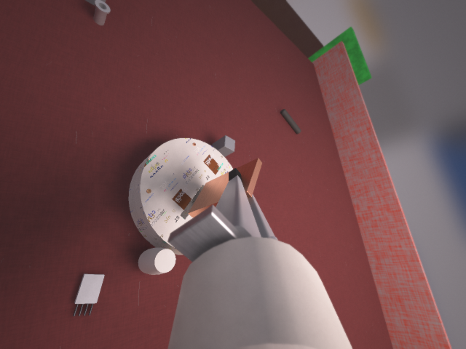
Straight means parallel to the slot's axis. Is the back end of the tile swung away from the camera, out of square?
Yes

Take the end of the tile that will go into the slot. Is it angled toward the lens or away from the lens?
Toward the lens
